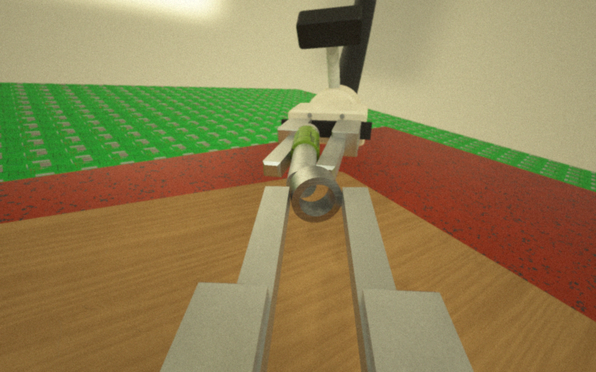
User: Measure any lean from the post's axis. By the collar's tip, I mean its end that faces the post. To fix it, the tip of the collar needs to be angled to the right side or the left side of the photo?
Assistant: It needs to be angled to the right side.
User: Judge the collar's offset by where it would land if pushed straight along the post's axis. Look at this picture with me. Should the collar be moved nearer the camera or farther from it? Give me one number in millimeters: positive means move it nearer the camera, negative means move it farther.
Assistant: -1.1 mm
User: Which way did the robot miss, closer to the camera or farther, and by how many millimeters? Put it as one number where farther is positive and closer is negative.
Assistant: -1.1 mm
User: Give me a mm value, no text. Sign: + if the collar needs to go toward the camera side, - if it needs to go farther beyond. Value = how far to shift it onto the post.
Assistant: -1.1
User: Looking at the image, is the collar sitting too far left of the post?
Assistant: No
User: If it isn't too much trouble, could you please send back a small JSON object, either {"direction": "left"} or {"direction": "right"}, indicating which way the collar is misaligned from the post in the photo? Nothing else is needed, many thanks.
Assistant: {"direction": "right"}
